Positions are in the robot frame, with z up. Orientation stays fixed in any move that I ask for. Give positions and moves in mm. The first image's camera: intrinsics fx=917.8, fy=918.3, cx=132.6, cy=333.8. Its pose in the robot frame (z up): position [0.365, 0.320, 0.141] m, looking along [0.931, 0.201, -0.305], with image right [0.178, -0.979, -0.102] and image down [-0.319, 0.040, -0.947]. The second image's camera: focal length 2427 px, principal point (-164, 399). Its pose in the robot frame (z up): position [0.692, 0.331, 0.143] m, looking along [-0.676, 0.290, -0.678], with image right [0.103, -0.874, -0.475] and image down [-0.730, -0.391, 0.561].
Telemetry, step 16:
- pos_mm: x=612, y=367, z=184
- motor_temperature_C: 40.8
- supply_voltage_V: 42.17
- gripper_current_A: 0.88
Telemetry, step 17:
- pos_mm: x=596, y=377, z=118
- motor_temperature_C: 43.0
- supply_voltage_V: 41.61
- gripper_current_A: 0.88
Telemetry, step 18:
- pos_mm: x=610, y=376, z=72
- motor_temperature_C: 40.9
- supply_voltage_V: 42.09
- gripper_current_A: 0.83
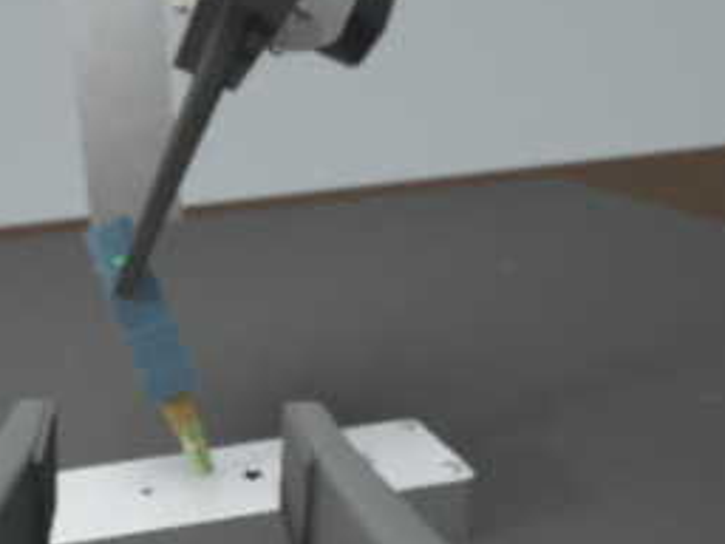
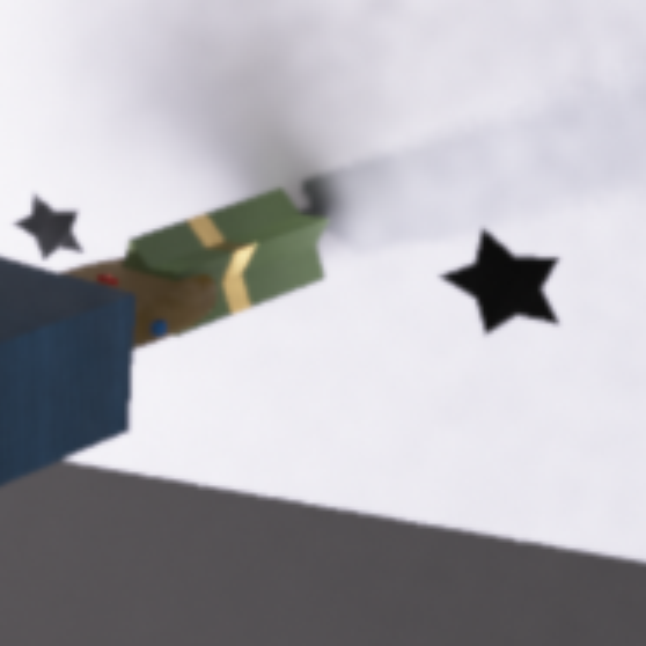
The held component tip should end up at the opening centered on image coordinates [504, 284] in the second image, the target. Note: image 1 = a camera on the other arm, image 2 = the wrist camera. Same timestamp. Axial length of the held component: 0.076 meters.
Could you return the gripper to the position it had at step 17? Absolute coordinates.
x=596, y=377, z=118
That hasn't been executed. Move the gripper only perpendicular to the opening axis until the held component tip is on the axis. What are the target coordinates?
x=612, y=363, z=72
